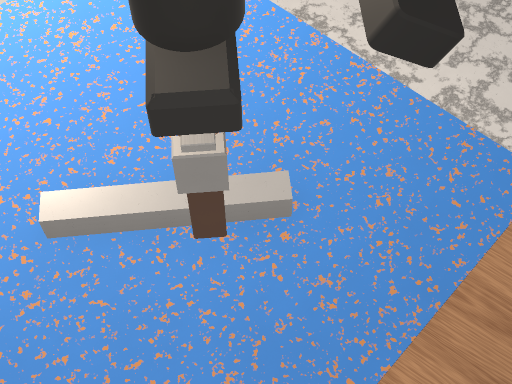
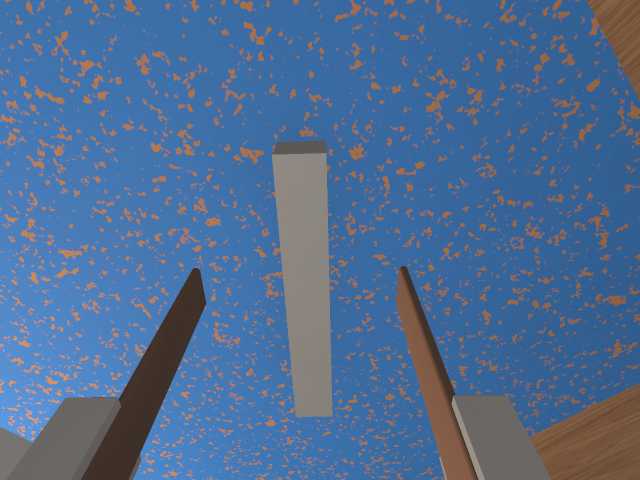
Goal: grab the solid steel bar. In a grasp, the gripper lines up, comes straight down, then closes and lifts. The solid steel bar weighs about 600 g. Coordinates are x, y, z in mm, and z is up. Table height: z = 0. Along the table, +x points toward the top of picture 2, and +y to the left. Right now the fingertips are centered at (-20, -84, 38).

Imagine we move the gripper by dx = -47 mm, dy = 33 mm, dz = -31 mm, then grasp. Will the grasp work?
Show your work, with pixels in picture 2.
Open fingertips: (172, 324) and (320, 323)
Their height above the table: 8 mm
Way in: a finger hits the solid steel bar at (323, 353).
Answer: No.
